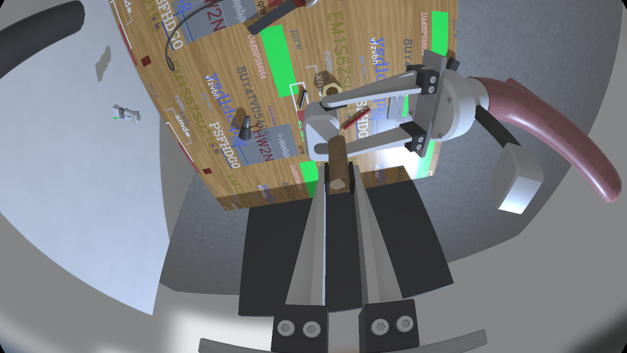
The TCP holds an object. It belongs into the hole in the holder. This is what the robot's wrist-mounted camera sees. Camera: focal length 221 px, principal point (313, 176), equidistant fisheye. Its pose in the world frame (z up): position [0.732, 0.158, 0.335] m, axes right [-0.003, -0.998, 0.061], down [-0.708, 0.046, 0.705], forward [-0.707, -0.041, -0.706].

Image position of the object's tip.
(336, 140)

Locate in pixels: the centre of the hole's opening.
(323, 148)

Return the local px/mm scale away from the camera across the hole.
1.2

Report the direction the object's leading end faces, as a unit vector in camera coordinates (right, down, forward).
[0.04, -0.71, 0.70]

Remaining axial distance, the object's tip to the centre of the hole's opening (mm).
0.2 mm

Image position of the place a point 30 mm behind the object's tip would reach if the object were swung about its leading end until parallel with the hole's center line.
(339, 173)

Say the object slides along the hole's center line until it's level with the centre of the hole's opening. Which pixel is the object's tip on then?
(336, 140)

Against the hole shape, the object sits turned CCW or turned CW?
CCW

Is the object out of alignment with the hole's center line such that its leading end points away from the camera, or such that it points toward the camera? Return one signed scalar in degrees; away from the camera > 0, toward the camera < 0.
0

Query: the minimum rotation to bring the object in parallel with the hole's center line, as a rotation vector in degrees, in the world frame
[0, 0, 0]

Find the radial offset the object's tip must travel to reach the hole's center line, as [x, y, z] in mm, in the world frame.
[-6.8, 8.3, -0.9]

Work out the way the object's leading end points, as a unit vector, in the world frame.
[0.00, -0.10, -1.00]

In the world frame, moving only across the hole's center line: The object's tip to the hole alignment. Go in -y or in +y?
+y

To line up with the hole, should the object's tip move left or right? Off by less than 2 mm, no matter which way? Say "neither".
left

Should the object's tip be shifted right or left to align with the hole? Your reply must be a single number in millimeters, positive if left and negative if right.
8.8

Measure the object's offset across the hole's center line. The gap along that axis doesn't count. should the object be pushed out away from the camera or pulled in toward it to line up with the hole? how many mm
pushed out away from the camera, 6.2 mm

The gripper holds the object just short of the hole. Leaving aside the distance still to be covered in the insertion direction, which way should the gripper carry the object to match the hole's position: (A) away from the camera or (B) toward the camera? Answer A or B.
A

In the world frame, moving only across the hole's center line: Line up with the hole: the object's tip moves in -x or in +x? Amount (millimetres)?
-x, 6.8 mm

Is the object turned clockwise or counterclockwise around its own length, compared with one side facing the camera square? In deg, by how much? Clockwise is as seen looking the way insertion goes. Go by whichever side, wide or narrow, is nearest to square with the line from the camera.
counterclockwise, 26°

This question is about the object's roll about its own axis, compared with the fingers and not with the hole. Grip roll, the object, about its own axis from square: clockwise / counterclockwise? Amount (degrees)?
counterclockwise, 28°
